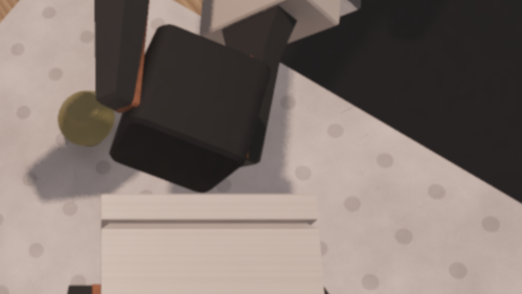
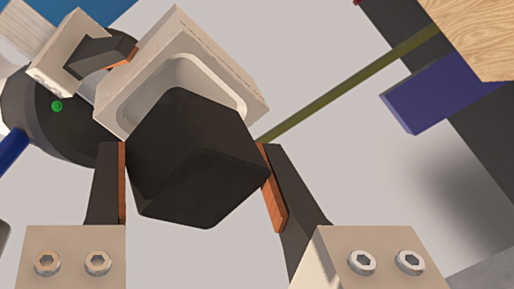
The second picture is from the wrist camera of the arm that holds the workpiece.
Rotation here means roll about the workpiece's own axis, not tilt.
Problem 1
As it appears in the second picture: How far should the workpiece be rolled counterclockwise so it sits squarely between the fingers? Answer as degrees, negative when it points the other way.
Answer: 32

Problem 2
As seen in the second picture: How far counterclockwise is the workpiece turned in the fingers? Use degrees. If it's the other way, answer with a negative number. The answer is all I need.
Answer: -32

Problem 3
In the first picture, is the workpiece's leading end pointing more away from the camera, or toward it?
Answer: toward
